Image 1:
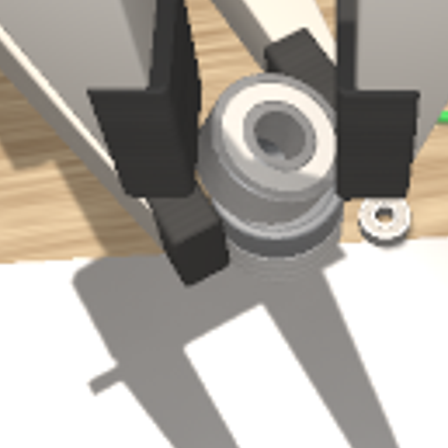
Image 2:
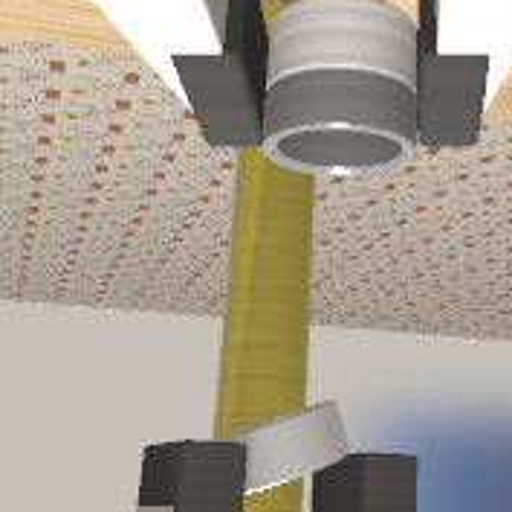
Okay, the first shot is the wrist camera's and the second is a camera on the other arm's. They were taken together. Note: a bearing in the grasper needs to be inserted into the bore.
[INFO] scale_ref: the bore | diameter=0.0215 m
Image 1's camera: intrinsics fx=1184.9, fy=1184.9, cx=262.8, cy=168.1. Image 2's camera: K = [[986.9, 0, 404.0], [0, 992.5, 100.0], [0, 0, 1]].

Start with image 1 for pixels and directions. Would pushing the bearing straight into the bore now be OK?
Not yet. Swing the bearing's tail end 20° left, pivoting on its leading end. Shift the bearing 2.5 mm right and 17.6 mm away from the camera. Then push it straight in.
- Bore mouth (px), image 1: (276, 175)
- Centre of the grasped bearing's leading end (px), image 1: (261, 161)
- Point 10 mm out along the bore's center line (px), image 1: (275, 151)
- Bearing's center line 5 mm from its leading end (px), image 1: (271, 146)
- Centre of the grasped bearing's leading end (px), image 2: (276, 419)
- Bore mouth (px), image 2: (339, 153)
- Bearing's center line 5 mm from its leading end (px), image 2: (284, 449)
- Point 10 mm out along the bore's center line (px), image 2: (337, 210)
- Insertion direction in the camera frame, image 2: [0.01, -0.93, 0.38]
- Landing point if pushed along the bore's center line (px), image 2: (289, 179)
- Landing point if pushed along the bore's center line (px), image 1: (268, 262)
